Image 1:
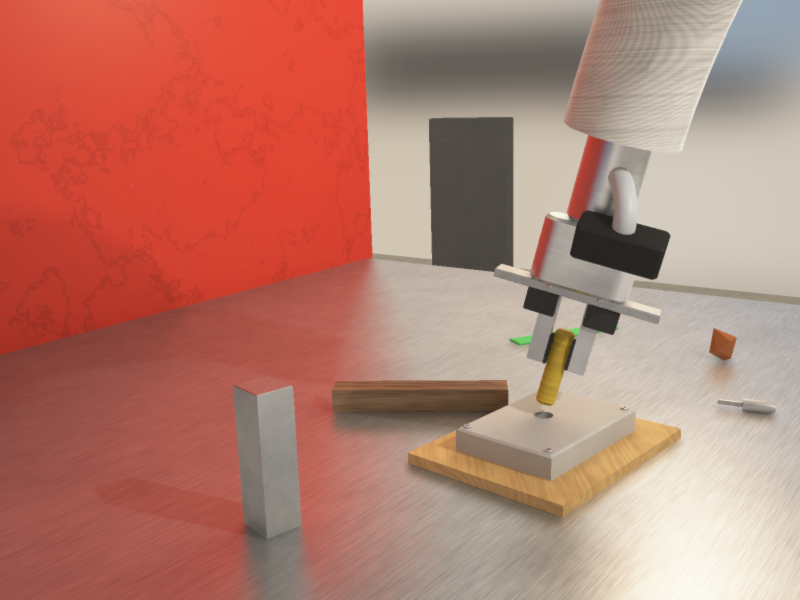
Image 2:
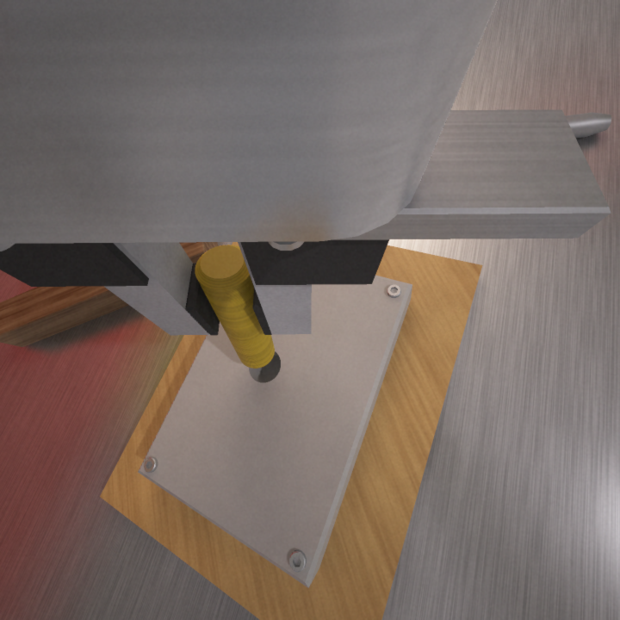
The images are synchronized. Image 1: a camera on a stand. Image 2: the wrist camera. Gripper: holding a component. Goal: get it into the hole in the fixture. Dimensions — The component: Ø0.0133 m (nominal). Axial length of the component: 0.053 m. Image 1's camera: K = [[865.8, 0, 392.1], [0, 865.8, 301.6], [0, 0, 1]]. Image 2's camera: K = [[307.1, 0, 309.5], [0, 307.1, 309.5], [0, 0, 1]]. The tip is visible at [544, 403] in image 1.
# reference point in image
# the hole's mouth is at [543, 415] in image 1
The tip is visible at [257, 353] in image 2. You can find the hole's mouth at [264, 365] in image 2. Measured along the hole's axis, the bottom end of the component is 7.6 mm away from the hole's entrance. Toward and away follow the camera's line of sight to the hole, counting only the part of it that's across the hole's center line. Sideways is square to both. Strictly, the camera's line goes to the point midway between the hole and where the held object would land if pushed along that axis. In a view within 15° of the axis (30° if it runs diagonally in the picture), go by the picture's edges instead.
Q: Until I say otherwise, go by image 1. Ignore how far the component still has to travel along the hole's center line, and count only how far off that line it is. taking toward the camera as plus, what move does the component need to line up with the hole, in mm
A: +3.1 mm
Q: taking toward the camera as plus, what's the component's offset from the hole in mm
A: -3.1 mm
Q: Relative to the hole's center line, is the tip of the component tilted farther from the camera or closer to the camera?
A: Closer
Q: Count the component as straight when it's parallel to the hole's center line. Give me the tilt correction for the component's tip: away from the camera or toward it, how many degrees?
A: Away from the camera, 7°
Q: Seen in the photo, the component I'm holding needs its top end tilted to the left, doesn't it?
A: Yes
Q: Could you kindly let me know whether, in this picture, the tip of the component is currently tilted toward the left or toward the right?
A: The tip is tilted toward the left.
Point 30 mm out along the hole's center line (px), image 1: [543, 373]
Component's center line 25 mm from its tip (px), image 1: [554, 369]
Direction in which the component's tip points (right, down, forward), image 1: [-0.25, 0.96, 0.15]
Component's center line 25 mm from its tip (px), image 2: [245, 320]
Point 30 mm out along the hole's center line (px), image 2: [226, 347]
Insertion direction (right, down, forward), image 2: [0.25, 0.35, 0.90]
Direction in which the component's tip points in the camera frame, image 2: [0.00, 0.51, 0.86]
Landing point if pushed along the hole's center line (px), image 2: [265, 357]
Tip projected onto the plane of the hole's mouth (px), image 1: [544, 413]
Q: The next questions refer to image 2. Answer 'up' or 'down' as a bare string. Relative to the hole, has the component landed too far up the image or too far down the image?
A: up
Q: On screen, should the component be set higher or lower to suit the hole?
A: lower
